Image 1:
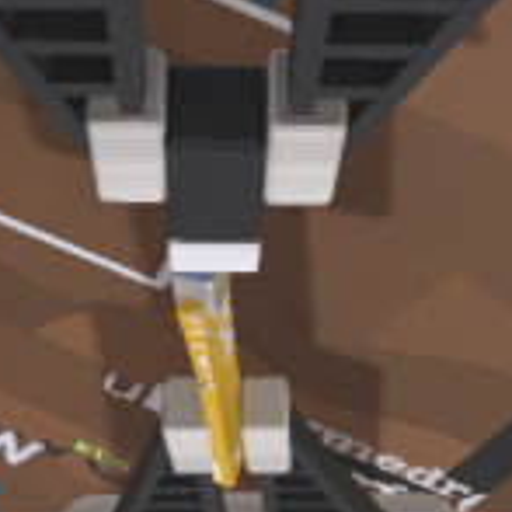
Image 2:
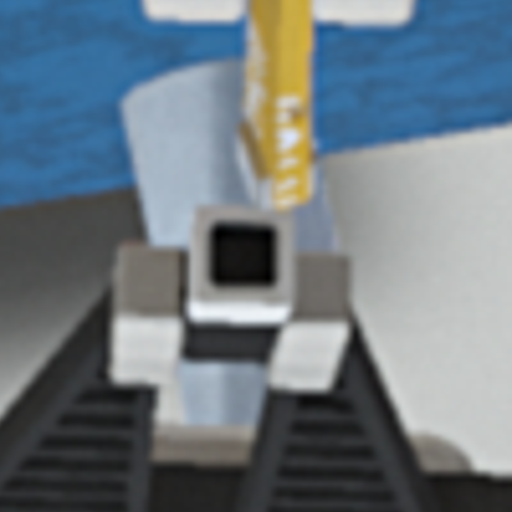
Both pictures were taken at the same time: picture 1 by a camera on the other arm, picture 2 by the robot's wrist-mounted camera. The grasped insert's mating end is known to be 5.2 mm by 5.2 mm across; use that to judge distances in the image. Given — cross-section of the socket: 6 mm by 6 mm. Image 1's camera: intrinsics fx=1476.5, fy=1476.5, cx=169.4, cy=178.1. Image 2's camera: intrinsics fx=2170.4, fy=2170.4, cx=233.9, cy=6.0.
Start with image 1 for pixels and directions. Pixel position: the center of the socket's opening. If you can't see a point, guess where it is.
(214, 232)

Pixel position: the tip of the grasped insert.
(197, 260)

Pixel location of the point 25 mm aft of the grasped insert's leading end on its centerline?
(214, 350)

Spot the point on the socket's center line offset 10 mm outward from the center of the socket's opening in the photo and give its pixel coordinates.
(213, 276)

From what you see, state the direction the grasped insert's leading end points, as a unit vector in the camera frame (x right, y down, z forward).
[-0.10, -0.50, -0.86]

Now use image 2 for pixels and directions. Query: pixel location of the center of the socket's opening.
(243, 255)

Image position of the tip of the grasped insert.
(276, 174)

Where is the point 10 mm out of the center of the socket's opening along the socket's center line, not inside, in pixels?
(251, 223)

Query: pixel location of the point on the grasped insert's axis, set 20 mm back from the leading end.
(277, 92)

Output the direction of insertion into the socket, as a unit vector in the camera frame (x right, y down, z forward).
[-0.07, 0.37, 0.93]

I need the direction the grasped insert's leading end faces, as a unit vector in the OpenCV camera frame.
[0.01, 0.38, 0.93]

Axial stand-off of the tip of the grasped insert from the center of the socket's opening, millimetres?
12.8 mm

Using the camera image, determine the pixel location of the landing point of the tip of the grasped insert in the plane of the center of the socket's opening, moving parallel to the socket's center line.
(264, 218)

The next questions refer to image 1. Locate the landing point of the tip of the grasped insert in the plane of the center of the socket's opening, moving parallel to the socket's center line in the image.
(197, 203)

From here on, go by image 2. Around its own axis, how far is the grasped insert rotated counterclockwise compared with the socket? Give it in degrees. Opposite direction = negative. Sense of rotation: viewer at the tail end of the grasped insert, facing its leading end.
+19

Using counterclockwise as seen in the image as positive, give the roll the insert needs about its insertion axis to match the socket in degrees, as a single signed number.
-19

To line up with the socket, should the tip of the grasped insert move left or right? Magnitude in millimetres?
0.9 mm left

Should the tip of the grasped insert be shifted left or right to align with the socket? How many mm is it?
0.9 mm left

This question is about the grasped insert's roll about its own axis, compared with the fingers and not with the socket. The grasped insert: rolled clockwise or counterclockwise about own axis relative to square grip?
Counterclockwise

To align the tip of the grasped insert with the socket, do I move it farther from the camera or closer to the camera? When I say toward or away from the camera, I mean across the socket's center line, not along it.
Closer

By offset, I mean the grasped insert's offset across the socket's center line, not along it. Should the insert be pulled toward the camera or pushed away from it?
pulled

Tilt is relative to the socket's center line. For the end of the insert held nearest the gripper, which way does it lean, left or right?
left

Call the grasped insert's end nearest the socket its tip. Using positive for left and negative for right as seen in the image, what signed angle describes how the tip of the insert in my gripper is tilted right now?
-5°
